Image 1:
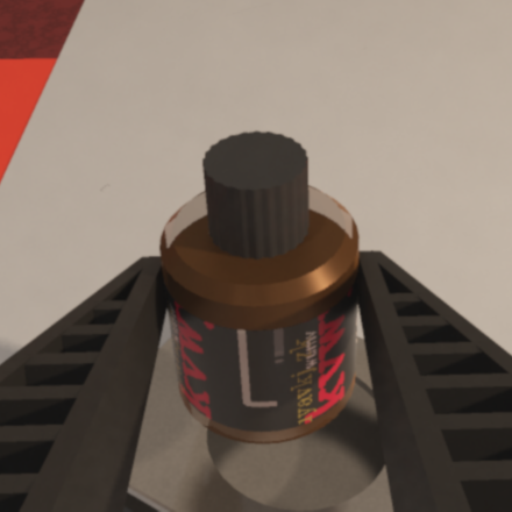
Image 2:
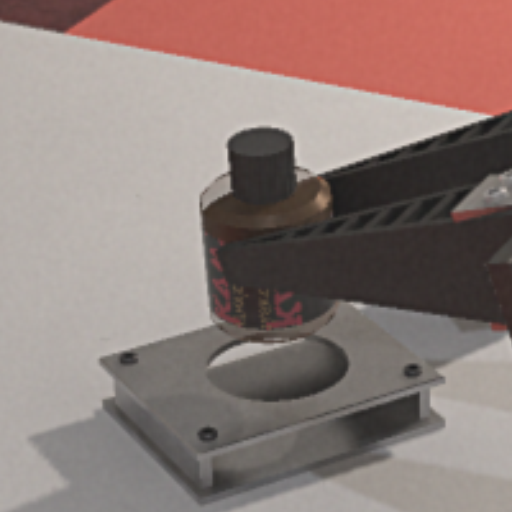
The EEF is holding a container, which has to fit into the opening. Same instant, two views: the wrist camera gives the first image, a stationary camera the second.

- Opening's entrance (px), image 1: (298, 428)
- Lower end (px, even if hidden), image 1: (267, 379)
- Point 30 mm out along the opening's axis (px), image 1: (304, 308)
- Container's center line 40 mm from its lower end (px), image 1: (256, 186)
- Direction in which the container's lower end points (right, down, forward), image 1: [0.02, 0.83, 0.56]
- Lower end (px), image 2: (274, 315)
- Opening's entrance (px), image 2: (277, 365)
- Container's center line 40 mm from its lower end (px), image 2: (261, 160)
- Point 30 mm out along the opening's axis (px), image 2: (271, 251)
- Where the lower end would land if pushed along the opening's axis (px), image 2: (278, 379)
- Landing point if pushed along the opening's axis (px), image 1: (266, 444)
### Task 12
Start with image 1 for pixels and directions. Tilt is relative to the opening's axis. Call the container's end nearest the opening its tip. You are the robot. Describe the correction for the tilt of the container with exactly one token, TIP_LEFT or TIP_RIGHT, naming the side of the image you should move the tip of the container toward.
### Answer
TIP_LEFT
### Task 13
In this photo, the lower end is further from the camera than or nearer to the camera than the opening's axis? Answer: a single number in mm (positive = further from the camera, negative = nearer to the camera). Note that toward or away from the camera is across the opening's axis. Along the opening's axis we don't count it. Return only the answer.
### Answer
-3.9
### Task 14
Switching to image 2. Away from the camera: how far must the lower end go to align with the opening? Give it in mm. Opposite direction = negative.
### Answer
+7.0
